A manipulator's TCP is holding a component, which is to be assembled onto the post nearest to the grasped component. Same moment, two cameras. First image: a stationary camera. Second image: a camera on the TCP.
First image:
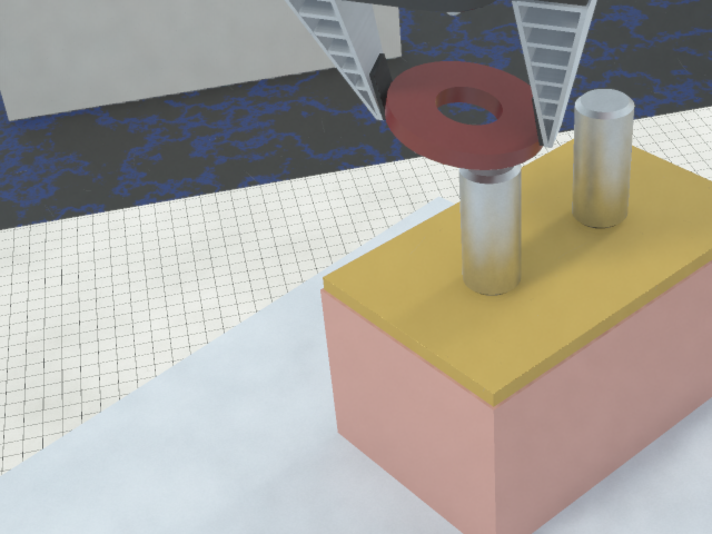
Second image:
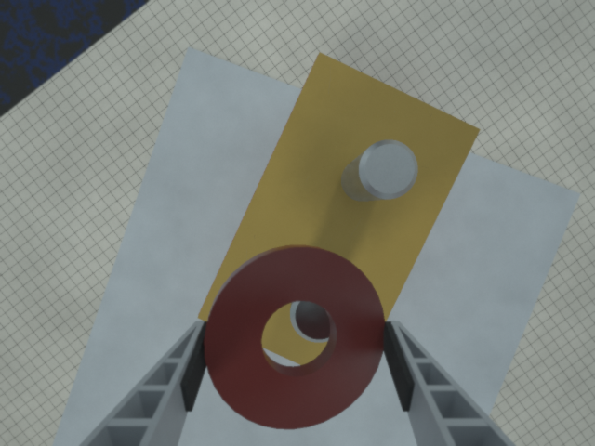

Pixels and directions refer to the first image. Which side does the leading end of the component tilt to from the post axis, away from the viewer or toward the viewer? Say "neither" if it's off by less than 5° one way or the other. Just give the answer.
neither
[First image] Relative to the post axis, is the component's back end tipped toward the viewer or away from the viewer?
toward
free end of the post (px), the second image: [319, 316]
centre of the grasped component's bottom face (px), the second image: [295, 330]
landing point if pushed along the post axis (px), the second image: [296, 315]
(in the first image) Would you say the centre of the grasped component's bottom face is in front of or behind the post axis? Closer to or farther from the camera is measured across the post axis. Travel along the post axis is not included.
behind
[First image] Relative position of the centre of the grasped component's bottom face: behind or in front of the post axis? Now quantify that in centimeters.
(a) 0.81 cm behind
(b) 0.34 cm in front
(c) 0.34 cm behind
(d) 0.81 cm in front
c
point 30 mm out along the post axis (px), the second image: [326, 351]
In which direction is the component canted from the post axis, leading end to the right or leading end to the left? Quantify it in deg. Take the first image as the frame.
11° left
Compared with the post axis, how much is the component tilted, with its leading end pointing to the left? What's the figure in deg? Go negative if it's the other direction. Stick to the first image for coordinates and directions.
11
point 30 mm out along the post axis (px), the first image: [488, 88]
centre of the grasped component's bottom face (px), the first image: [465, 121]
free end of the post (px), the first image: [489, 162]
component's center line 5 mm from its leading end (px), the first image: [468, 109]
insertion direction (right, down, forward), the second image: [0.00, -0.05, 1.00]
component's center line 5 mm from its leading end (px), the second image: [298, 336]
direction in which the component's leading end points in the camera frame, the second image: [-0.20, -0.04, 0.98]
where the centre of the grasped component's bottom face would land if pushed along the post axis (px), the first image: [466, 158]
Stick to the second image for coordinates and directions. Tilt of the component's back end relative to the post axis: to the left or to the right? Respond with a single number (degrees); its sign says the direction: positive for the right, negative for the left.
12
